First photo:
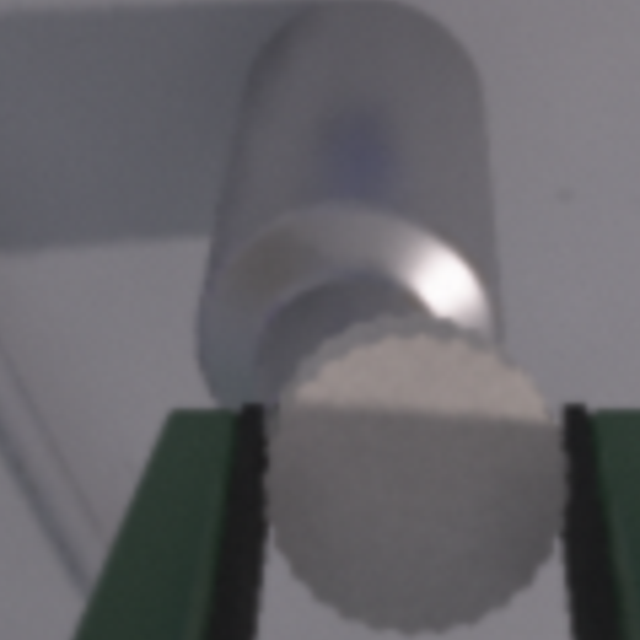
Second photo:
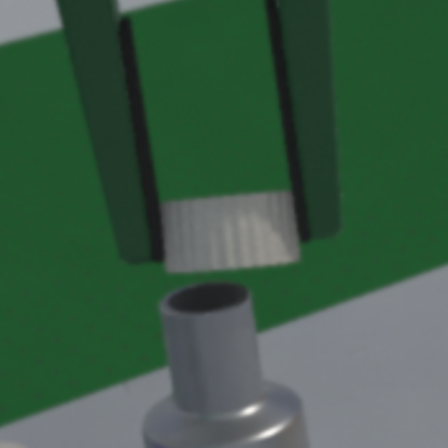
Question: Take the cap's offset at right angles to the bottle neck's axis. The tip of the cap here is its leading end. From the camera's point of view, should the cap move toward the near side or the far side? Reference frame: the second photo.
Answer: Toward the near side.

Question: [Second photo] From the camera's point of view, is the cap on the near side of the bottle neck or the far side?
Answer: The far side.

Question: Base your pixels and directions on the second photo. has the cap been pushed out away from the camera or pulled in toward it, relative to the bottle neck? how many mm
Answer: pushed out away from the camera, 2.4 mm

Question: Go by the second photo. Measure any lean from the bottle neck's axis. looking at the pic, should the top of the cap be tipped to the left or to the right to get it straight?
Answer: left

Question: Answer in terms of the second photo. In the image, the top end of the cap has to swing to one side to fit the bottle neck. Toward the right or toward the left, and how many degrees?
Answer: Toward the left, 3°

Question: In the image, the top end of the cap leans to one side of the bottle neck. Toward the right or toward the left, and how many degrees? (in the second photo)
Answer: Toward the right, 3°

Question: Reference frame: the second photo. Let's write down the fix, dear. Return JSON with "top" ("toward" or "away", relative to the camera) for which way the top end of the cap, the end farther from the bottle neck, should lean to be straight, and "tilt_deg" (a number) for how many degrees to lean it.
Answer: {"top": "toward", "tilt_deg": 18}

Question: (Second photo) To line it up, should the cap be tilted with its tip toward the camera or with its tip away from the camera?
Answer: Tilt it 18° with its tip away from the camera.

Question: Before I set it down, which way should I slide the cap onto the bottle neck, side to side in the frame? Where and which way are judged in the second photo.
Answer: Left
